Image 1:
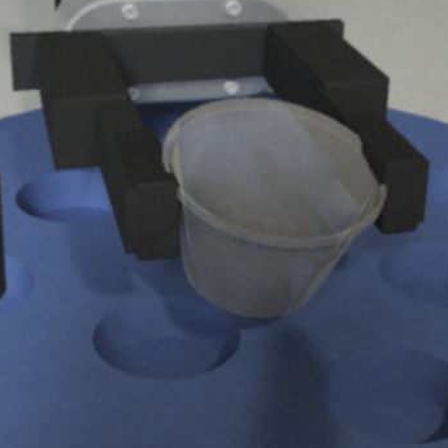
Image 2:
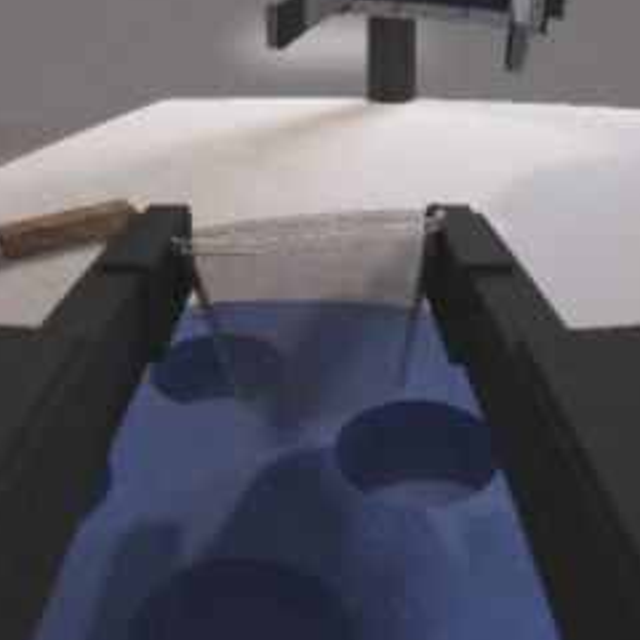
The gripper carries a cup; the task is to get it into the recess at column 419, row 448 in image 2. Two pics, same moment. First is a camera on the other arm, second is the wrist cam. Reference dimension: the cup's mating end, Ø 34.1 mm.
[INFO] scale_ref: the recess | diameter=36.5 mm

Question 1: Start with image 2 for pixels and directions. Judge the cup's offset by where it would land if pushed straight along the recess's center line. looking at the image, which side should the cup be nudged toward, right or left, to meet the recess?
right

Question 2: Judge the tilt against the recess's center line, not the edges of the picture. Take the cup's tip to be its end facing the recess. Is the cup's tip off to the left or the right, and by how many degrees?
The right, 5°

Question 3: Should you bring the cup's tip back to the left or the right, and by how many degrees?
The left, 5°

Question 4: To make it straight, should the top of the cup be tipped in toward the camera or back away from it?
It should be tipped 14 degrees in toward the camera.

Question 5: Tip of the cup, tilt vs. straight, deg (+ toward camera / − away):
14°
